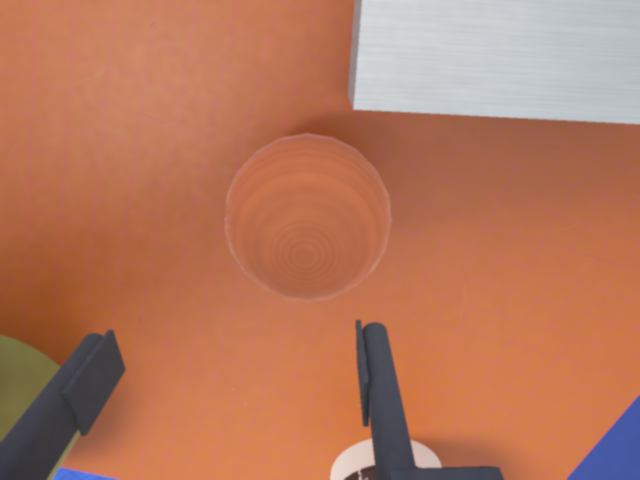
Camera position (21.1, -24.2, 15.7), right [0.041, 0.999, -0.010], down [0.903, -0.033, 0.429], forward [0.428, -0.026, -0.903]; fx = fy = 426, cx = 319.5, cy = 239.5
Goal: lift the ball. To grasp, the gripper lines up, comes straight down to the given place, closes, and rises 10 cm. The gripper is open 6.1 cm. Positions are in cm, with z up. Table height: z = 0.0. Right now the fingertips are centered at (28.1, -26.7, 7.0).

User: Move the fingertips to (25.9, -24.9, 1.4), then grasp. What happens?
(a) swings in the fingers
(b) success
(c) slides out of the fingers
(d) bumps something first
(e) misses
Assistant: b
